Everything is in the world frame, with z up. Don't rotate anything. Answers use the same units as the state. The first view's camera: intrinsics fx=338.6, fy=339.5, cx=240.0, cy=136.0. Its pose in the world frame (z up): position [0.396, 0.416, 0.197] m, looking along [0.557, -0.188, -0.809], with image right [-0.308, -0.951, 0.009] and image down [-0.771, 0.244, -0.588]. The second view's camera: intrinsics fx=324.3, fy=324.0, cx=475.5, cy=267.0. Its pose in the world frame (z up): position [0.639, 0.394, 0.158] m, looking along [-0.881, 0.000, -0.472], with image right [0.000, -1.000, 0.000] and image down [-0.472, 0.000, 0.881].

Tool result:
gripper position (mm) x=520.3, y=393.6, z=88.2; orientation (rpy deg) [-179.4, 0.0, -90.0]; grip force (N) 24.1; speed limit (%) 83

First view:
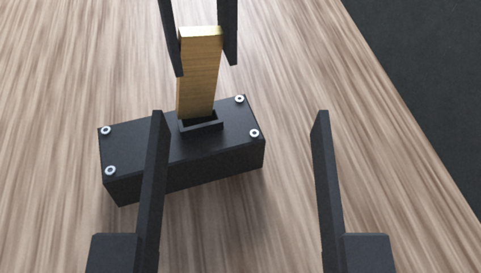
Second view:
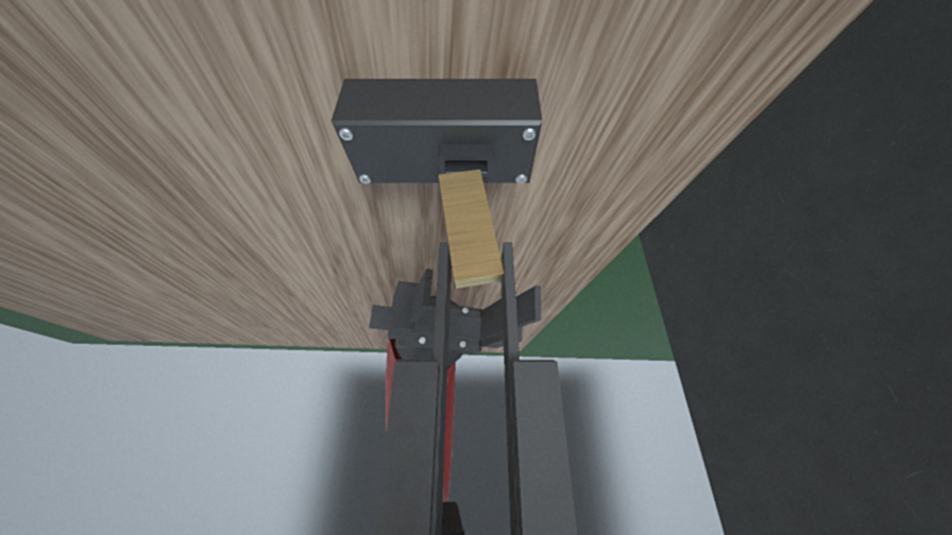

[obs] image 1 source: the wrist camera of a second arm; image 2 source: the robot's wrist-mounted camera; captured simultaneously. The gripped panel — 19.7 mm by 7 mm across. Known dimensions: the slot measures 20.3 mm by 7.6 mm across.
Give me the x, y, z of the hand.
x=520.3, y=393.6, z=88.2
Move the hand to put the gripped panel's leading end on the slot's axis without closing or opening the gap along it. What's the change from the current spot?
x=0.4, y=-3.0, z=0.0
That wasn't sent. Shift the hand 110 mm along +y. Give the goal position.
x=520.3, y=503.6, z=88.2
